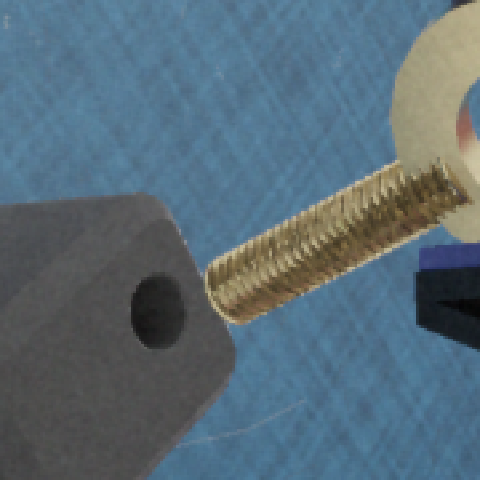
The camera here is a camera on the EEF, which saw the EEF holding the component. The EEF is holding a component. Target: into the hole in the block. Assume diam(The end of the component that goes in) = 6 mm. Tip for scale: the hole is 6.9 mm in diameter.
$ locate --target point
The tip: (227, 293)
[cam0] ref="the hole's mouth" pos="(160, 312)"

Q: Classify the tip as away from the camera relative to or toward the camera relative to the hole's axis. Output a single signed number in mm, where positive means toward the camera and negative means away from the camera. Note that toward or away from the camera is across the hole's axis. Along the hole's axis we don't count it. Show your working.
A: Tip at (227, 293), hole at (160, 312)
Gap along the axis ≈ 12.6 mm
Pushed straight in, it lands at (119, 297)
Its miss has a component of 40.1 px toward the camera
Scale that way ≈ 8.19 px/mm
Offset = 40.1 / 8.19 = 4.9 mm
Answer: 4.9
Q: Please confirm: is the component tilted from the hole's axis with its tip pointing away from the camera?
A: no
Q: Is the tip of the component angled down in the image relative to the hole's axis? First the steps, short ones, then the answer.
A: Tip at (227, 293)
20 mm back along its center line: (412, 196)
If it were straight, that would be at (423, 285)
The difference has a component of 89.7 px up in the image
At about 13.14 px/mm, that's 89.7 / 13.14 = 6.8 mm
Its tail end leans asin(6.8 / 20) = 20° that way, so its tip points down in the image
Answer: yes
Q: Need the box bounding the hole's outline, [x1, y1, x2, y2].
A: [132, 274, 187, 351]
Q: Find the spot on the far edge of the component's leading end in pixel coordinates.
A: (250, 293)
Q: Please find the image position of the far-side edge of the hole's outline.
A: (186, 311)
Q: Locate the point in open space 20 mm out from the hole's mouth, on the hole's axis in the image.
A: (335, 307)
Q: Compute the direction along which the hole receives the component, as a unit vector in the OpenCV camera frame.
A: [-0.83, -0.01, 0.56]
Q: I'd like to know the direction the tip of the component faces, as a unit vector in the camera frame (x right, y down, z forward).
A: [-0.78, 0.33, 0.53]
